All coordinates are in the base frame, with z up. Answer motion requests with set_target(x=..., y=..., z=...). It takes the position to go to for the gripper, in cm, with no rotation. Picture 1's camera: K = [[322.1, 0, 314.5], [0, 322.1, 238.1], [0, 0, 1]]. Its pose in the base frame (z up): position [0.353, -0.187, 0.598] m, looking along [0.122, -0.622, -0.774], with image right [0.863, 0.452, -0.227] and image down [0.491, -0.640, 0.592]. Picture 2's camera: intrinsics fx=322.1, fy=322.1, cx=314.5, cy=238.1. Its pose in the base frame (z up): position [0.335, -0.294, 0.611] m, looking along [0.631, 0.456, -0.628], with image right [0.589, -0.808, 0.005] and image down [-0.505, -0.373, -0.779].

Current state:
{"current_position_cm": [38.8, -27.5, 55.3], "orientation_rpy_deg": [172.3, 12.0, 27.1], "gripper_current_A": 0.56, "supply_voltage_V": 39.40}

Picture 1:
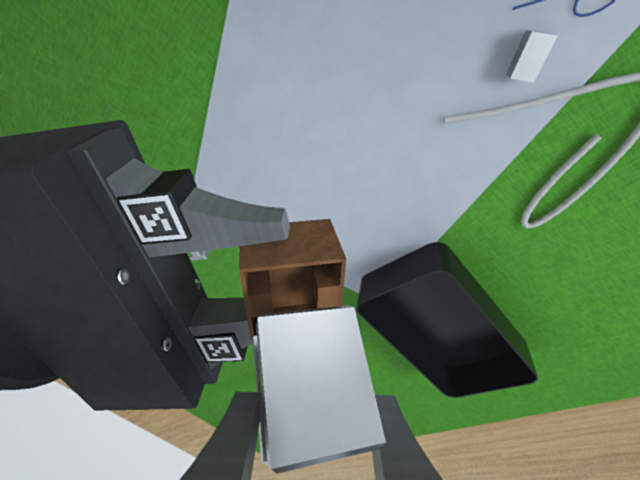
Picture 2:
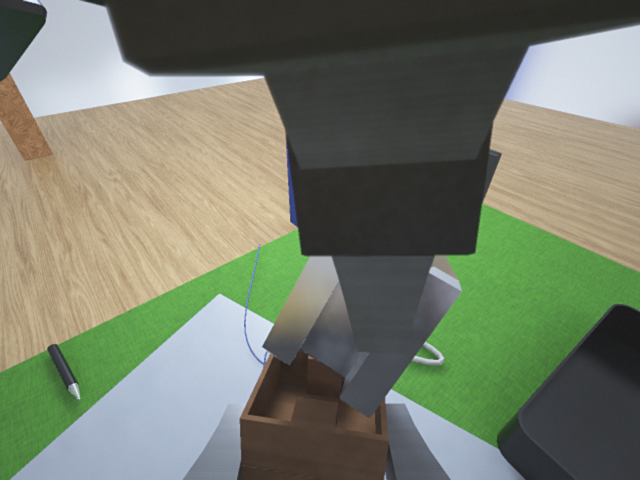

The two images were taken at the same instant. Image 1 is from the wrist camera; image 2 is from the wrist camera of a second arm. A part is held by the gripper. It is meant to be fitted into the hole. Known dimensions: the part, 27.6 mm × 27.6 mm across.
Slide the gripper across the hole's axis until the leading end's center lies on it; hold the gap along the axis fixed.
set_target(x=38.8, y=-27.4, z=55.3)
